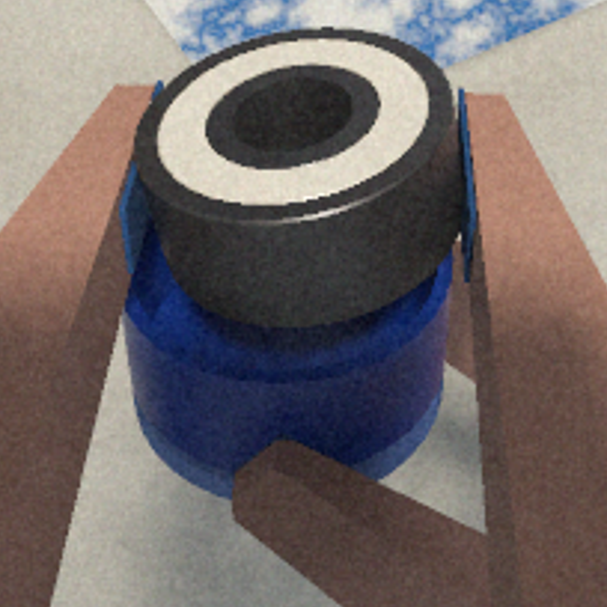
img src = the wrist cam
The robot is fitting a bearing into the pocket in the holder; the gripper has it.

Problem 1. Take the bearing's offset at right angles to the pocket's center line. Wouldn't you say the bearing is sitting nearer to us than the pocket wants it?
No
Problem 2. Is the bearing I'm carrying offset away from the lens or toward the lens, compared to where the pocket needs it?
It's offset away from the lens.
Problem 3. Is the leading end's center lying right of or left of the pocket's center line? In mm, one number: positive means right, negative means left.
4
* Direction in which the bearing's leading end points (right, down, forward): [0.12, 0.81, 0.58]
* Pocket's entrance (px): (286, 254)
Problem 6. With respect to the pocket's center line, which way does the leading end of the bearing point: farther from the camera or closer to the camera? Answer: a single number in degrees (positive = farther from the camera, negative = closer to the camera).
0
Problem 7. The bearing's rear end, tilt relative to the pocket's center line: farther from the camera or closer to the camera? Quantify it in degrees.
0°
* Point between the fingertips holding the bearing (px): (311, 115)
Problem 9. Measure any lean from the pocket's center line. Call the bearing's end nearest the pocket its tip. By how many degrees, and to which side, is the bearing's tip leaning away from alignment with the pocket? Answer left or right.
8 degrees, right
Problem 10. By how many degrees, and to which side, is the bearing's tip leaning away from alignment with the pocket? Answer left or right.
8 degrees, right
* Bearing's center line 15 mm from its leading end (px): (293, 118)
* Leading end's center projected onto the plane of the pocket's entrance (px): (314, 248)
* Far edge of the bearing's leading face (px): (310, 125)
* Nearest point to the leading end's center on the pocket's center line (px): (285, 219)
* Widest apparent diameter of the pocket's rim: 306 px
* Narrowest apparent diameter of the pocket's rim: 208 px
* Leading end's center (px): (313, 214)
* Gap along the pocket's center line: 6 mm
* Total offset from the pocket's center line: 4 mm
